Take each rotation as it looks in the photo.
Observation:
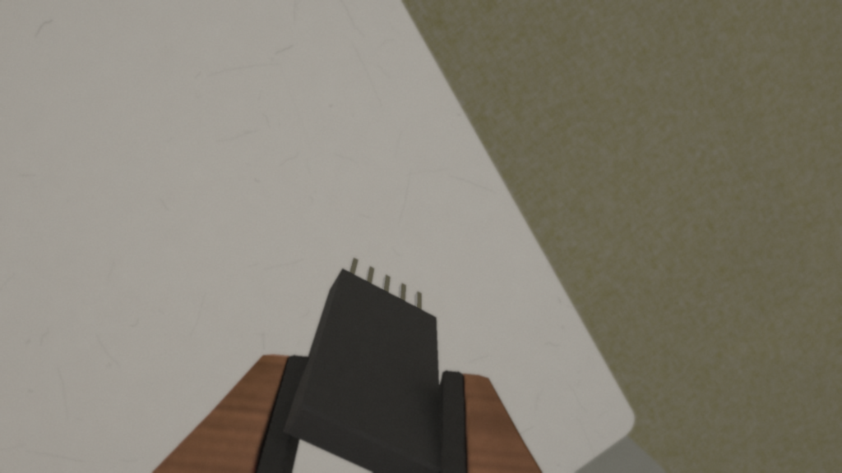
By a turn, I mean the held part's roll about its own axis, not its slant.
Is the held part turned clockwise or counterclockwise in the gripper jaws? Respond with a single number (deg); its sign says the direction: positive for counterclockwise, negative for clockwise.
-24
